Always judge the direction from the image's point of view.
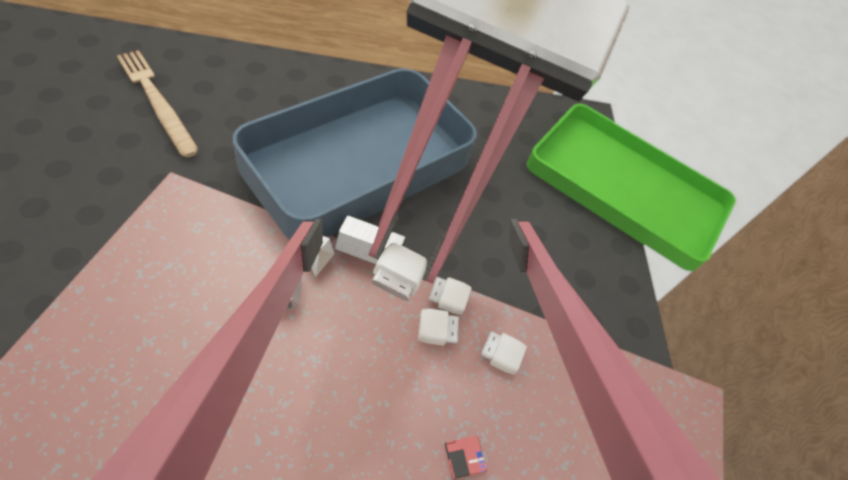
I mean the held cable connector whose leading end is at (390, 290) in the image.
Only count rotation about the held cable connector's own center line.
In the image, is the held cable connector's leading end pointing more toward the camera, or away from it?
Toward
